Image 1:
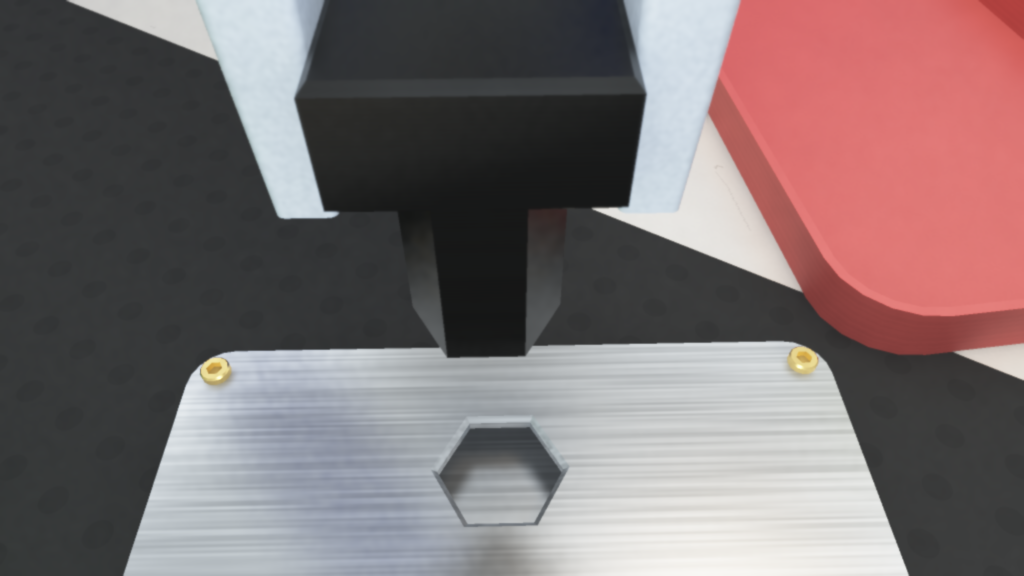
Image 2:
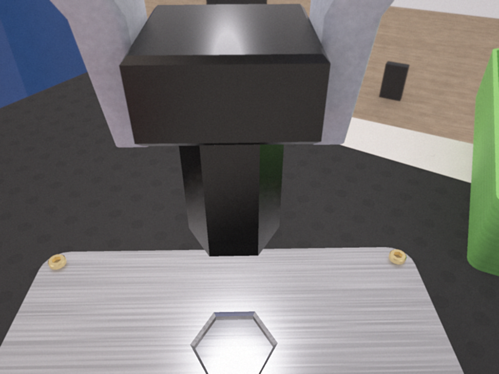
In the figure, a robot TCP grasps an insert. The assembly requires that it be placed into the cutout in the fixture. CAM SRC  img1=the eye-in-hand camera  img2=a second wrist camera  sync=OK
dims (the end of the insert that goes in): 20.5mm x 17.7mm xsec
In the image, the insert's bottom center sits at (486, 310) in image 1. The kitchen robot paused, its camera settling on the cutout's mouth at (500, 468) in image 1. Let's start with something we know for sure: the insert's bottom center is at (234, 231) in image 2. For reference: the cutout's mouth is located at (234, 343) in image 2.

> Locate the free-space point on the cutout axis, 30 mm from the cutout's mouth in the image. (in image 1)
(497, 376)

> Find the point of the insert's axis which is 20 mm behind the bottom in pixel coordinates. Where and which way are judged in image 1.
(482, 204)

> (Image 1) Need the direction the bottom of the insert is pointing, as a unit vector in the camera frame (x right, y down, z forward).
[0.00, 0.66, 0.75]

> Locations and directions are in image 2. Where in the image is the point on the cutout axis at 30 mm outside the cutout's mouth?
(231, 276)

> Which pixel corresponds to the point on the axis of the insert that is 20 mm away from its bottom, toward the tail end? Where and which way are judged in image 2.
(231, 158)

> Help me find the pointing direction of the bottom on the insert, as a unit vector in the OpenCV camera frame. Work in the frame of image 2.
[0.00, 0.79, 0.61]

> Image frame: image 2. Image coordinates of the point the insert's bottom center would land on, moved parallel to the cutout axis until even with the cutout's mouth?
(237, 344)

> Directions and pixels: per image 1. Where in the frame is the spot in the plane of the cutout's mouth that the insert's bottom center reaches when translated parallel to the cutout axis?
(494, 467)
